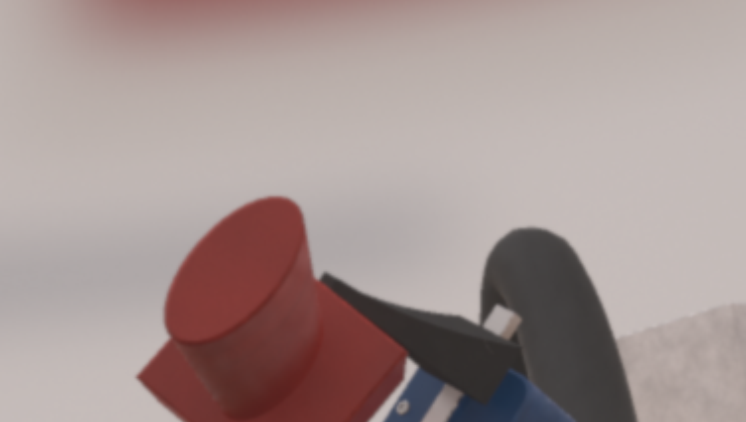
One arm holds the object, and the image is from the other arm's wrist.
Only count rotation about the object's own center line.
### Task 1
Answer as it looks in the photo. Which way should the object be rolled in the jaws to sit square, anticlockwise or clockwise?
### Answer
anticlockwise
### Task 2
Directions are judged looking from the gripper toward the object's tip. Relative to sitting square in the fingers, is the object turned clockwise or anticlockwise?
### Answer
anticlockwise
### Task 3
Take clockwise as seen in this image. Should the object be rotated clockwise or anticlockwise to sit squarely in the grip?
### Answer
anticlockwise
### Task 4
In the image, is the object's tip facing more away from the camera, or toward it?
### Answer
toward
